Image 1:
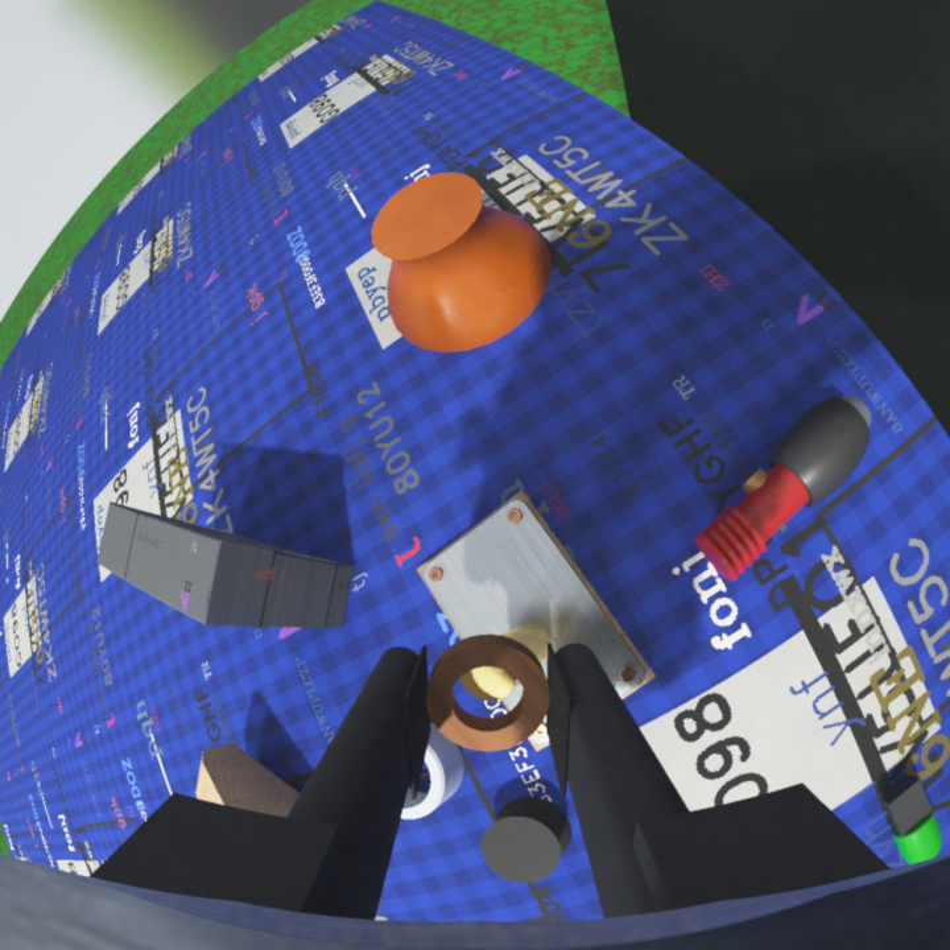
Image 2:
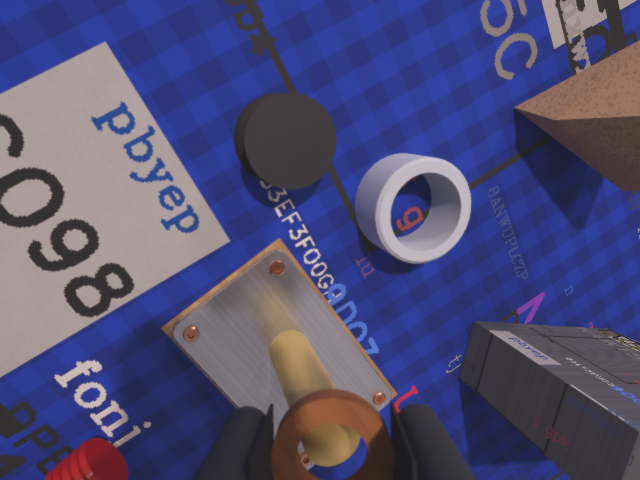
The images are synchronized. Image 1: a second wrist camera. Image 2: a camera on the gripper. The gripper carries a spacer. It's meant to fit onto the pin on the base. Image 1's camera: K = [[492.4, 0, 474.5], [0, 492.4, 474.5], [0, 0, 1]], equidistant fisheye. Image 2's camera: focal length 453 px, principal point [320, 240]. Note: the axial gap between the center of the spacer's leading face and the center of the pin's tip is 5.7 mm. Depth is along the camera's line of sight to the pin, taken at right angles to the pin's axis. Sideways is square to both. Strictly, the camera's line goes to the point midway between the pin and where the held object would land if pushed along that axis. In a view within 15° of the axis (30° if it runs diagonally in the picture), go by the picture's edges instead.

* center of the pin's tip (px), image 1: [487, 672]
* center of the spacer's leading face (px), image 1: [487, 687]
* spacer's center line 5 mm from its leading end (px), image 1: [487, 697]
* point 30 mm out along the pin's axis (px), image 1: [440, 700]
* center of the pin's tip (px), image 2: [332, 439]
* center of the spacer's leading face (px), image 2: [332, 446]
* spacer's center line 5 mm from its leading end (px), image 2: [332, 456]
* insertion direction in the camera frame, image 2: [-0.26, -0.19, 0.94]
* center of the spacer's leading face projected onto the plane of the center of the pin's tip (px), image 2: [325, 431]
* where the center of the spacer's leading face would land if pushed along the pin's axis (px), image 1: [494, 682]

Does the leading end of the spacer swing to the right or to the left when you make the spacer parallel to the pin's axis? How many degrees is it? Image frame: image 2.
10.4° left

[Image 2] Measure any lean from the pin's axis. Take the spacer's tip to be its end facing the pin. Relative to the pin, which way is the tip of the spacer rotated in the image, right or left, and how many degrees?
Right, 10.4 degrees

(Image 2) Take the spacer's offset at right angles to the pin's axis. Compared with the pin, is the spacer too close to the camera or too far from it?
Too close

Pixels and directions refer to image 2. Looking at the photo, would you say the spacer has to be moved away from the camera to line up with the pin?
Yes

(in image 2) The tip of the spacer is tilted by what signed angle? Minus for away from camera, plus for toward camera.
-17.5°
